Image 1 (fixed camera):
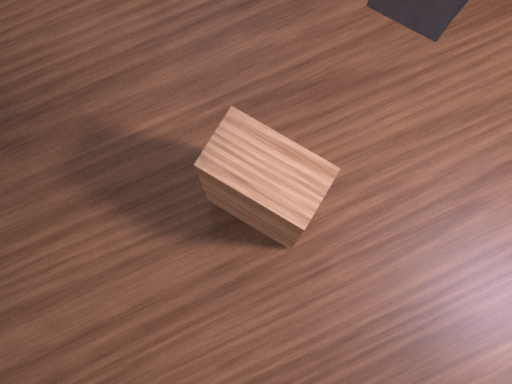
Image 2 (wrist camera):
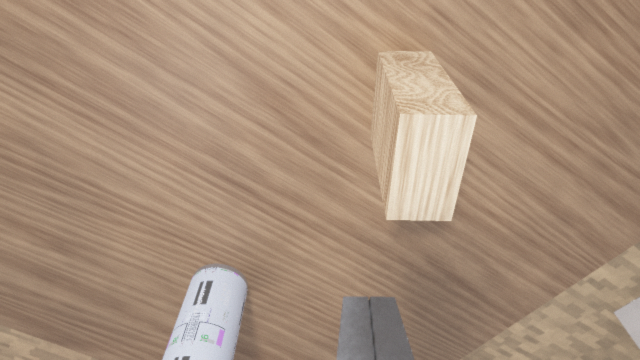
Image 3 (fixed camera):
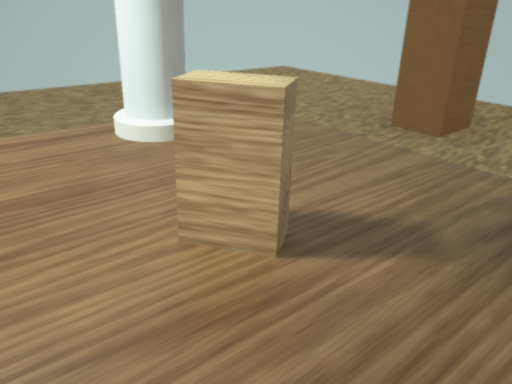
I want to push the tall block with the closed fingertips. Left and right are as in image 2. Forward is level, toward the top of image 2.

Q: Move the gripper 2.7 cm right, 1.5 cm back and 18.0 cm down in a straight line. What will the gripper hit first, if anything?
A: The tall block
